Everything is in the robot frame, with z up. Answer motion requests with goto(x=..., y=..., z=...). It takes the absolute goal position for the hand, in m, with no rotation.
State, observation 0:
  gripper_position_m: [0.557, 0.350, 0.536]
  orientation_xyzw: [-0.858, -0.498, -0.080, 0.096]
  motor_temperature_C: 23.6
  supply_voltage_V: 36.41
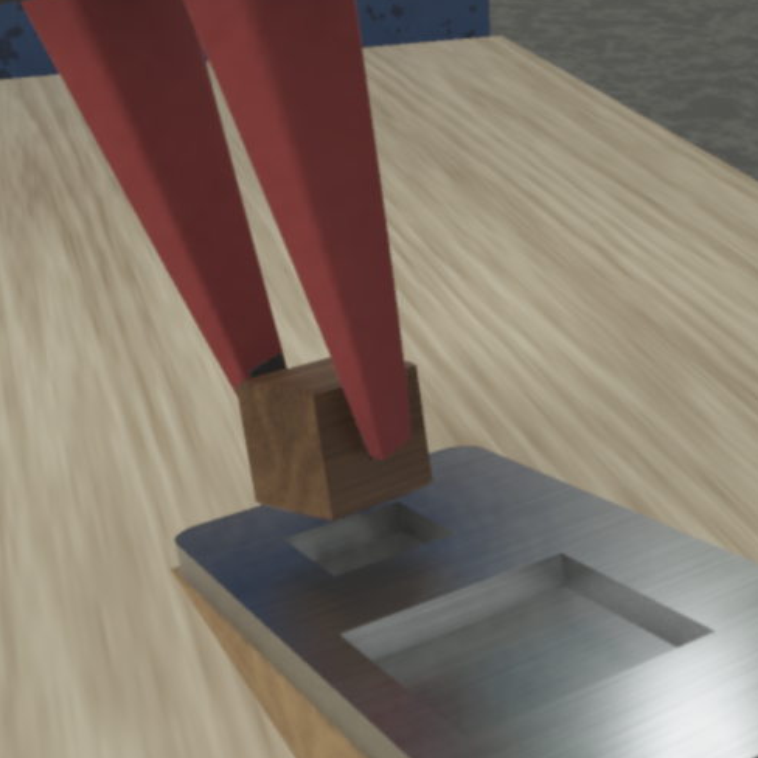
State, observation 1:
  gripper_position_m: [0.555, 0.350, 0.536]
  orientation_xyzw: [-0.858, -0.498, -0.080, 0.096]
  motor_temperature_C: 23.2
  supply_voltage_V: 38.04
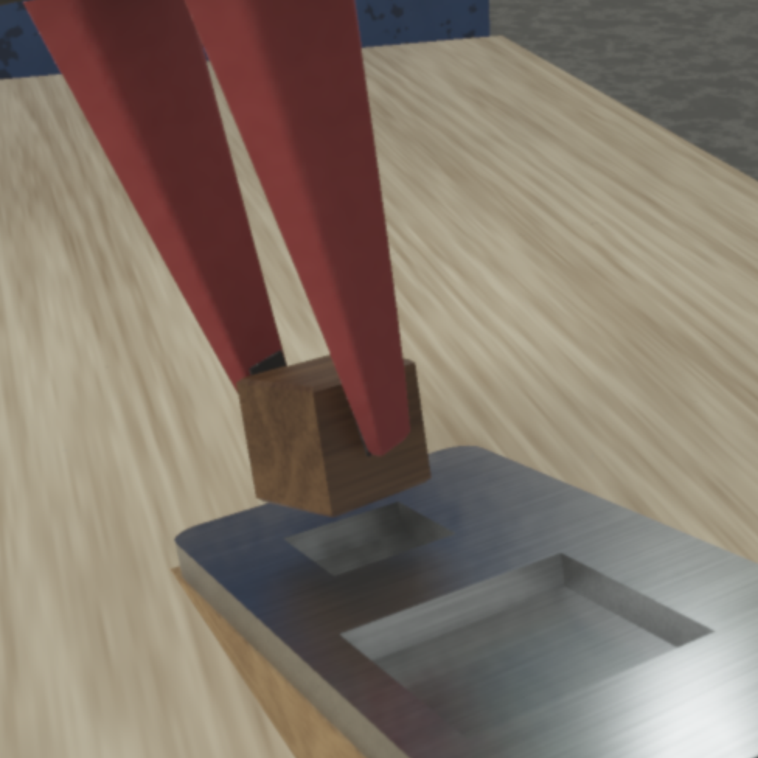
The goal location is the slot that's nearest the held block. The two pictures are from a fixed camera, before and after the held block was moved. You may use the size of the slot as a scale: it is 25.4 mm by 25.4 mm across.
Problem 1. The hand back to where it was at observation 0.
goto(x=0.557, y=0.350, z=0.536)
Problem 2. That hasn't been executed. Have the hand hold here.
goto(x=0.555, y=0.350, z=0.536)
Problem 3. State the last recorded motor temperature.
23.2 C
